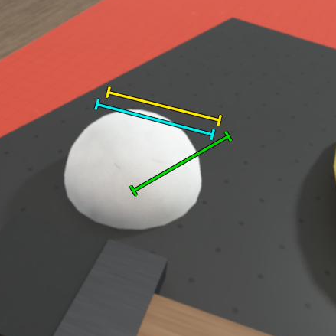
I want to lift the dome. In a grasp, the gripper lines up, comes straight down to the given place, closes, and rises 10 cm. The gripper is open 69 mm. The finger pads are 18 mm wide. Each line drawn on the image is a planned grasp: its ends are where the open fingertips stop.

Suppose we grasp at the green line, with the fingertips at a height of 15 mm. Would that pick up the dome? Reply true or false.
false
